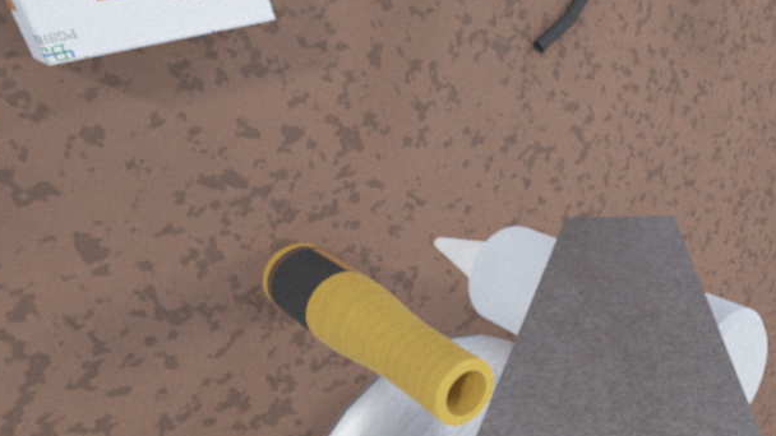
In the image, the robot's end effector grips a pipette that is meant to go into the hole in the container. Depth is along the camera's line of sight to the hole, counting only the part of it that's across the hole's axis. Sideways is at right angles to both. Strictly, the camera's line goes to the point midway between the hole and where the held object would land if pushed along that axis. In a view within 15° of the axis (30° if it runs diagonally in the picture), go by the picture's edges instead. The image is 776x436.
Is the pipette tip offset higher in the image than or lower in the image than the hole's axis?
Higher
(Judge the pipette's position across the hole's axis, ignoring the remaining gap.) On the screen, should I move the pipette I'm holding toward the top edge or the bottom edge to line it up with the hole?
bottom
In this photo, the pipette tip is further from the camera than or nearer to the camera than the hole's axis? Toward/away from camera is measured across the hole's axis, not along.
Nearer
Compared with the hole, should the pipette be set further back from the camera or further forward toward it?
Further back
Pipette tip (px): (439, 242)
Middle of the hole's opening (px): (466, 393)
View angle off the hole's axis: 46°
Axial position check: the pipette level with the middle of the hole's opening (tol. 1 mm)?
Yes
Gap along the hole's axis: 0.2 mm
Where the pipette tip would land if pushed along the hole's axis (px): (438, 242)
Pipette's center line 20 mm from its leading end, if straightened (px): (494, 268)
